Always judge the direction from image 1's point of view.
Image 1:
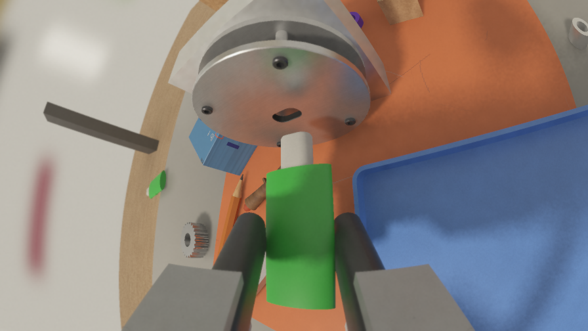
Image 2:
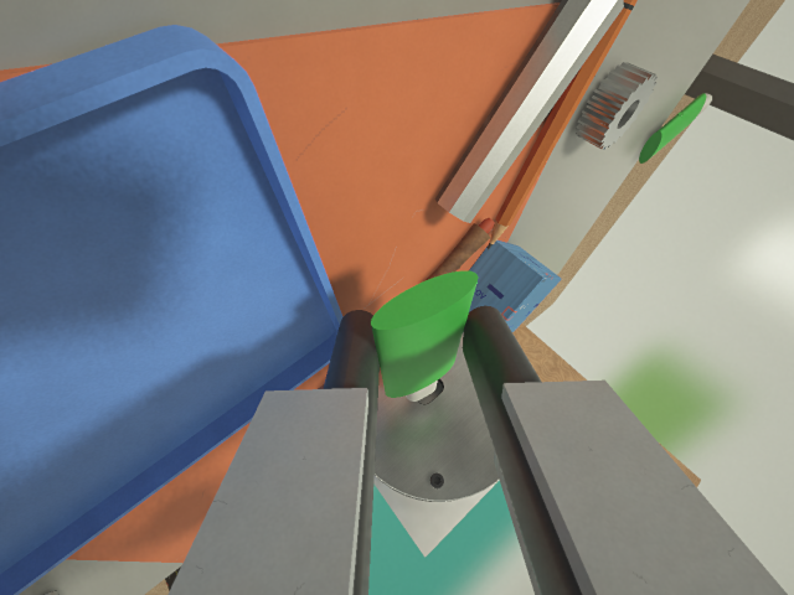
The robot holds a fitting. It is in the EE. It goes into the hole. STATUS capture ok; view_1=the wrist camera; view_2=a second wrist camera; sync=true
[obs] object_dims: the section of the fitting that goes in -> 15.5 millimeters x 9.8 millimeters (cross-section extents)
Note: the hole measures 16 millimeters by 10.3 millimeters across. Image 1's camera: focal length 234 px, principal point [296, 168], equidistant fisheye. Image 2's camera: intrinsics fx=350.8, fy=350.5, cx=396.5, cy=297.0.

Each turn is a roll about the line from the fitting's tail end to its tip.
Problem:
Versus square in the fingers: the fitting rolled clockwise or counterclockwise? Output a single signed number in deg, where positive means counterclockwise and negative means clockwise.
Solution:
27
